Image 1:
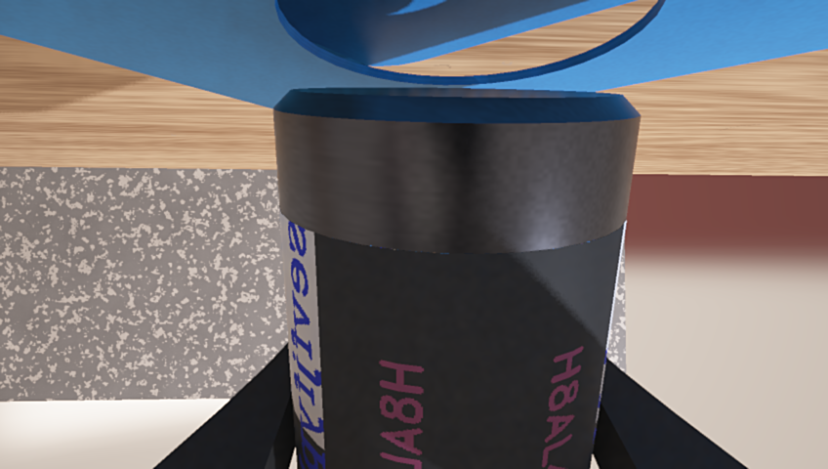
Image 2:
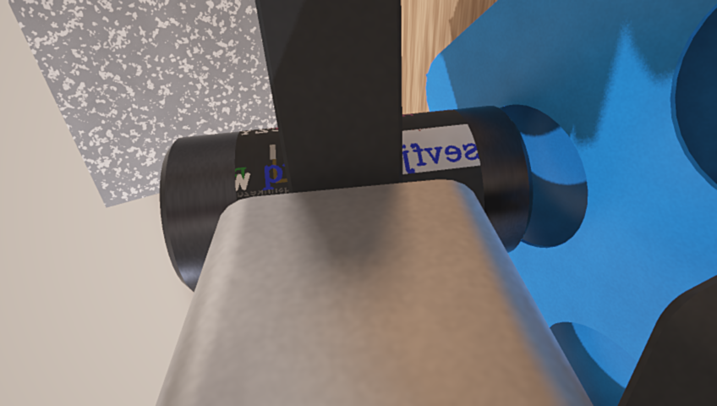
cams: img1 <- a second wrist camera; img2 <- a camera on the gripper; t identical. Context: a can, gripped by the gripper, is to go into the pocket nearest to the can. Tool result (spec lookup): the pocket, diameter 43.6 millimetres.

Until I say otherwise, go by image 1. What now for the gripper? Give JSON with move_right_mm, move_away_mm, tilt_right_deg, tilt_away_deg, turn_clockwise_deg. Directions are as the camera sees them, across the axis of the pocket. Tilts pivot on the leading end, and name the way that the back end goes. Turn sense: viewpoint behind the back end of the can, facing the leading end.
{"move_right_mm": 1.4, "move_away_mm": -1.4, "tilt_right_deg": 2, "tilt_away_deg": -19, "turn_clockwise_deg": 0}
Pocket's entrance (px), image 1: (464, 25)
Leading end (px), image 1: (452, 91)
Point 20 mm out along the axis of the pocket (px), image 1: (464, 192)
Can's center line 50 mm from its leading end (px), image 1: (440, 434)
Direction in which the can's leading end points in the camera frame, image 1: [0.01, -0.96, -0.29]
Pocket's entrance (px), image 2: (522, 178)
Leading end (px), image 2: (499, 179)
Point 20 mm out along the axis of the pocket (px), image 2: (468, 197)
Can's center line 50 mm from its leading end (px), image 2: (328, 199)
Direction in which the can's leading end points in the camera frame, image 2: [0.99, -0.12, 0.08]
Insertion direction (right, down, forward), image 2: [0.89, -0.29, 0.35]
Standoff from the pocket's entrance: 7 mm
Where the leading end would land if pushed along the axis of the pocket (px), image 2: (519, 172)
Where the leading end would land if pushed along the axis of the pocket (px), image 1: (452, 30)
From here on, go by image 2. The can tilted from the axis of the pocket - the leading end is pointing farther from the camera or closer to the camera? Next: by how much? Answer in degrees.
Closer, 15 degrees
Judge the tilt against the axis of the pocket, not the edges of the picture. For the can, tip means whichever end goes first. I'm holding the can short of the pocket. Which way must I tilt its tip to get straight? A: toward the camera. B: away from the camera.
B
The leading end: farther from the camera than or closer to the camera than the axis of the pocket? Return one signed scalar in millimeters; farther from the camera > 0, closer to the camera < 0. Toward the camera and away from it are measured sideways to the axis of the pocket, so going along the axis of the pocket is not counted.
0
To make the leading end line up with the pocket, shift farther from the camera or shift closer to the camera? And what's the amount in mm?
0 mm
